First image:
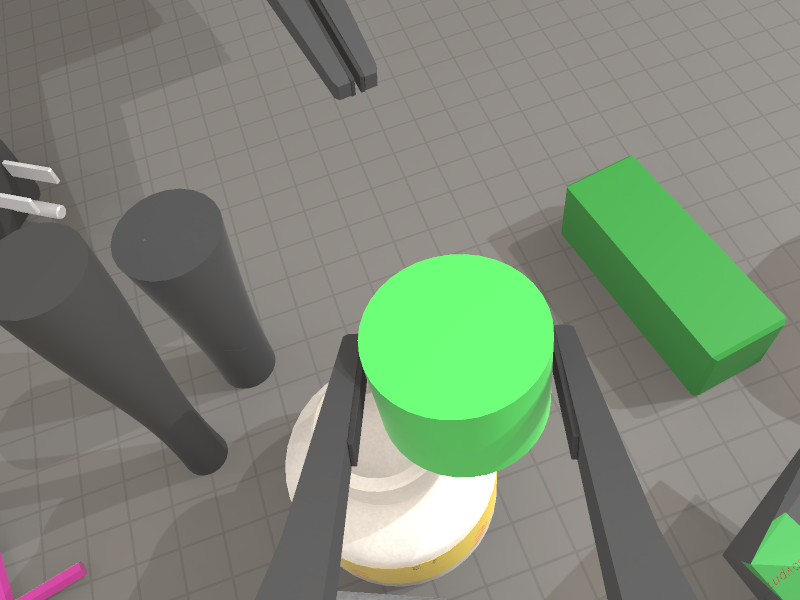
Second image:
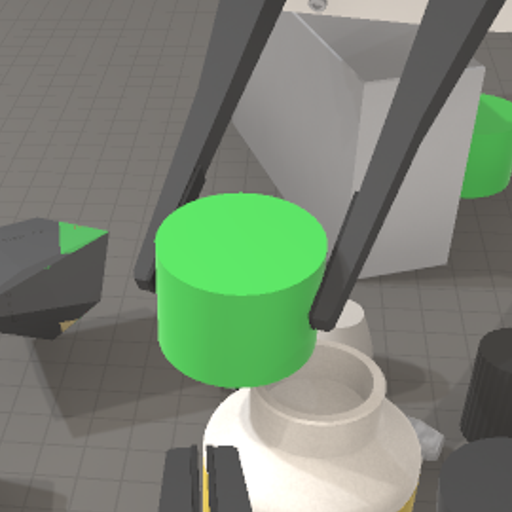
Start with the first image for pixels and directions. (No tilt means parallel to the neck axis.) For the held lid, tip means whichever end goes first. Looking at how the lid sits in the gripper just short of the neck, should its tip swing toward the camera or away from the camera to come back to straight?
Its tip should swing 4° away from the camera.
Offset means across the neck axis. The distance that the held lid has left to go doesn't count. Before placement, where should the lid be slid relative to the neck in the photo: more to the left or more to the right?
It should be slid more to the left.
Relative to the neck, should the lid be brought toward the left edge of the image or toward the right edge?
It should be brought toward the left edge.
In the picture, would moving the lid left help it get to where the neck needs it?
Yes
